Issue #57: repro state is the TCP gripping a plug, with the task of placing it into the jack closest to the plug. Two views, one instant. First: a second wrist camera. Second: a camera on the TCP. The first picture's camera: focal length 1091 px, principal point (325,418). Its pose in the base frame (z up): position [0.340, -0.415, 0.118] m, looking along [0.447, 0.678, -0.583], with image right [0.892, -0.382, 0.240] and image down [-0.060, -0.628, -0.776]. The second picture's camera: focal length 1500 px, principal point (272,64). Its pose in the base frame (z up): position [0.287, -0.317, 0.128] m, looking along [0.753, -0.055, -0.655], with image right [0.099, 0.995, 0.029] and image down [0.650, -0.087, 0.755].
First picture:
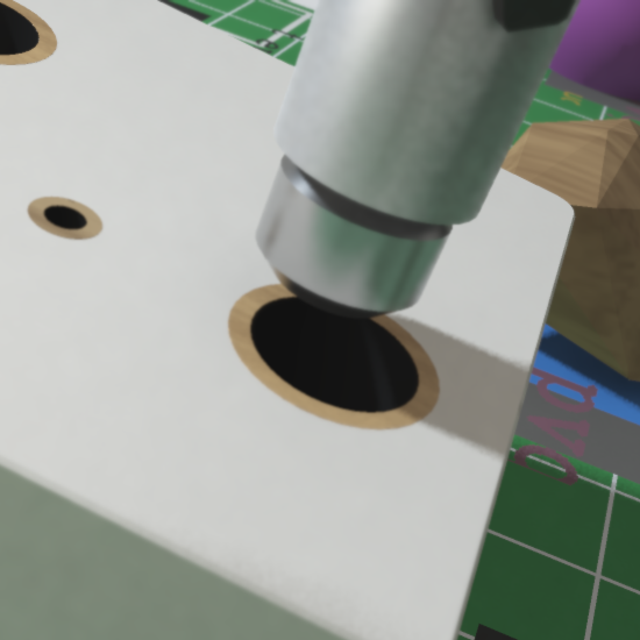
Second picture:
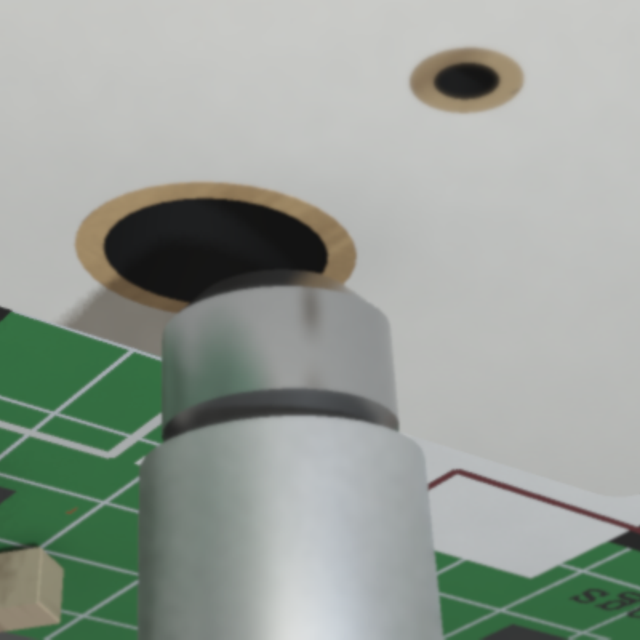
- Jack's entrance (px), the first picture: (336,352)
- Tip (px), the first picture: (330,283)
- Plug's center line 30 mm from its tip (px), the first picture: (441,13)
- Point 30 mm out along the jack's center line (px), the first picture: (450,101)
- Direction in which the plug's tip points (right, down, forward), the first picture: [-0.34, 0.78, 0.53]
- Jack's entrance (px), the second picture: (215,254)
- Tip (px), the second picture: (275,305)
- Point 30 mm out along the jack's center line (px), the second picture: (193,610)
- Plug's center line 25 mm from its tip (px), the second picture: (288,613)
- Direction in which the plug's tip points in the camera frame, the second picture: [-0.04, -0.83, 0.56]
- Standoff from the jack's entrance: 5.1 mm
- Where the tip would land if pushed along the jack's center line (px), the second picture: (277,251)
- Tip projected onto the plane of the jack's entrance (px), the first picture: (314,320)
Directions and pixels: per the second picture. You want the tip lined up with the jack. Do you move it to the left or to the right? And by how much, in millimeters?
Left, 5.2 mm
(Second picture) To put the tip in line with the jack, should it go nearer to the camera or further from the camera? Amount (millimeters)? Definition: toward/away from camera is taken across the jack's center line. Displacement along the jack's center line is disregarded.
Further, 1.2 mm
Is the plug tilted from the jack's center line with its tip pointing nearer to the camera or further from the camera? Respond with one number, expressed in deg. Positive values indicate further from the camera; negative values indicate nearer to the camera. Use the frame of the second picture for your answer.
-1
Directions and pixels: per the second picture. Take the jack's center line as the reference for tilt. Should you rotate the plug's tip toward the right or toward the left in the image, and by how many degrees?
Toward the right, 4°
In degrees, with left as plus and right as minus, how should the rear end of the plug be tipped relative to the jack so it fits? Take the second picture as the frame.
+4°
